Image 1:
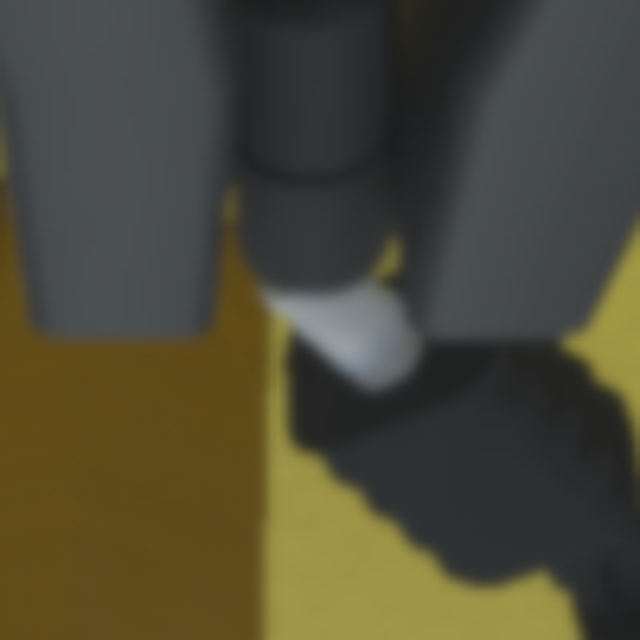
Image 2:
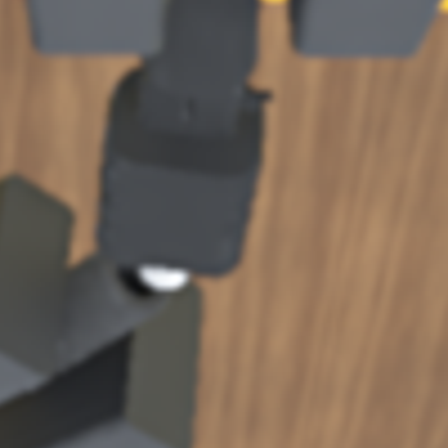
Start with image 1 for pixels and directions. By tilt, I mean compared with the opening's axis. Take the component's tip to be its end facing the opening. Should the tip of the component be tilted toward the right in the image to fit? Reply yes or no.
yes

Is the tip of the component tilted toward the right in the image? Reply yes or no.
no

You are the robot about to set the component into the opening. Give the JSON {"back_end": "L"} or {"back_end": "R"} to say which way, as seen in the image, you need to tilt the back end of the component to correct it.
{"back_end": "L"}

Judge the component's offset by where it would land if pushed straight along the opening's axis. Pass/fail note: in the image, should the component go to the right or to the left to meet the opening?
To the right

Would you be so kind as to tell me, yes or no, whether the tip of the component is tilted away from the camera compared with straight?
Yes

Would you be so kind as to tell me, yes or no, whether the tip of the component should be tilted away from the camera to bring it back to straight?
No
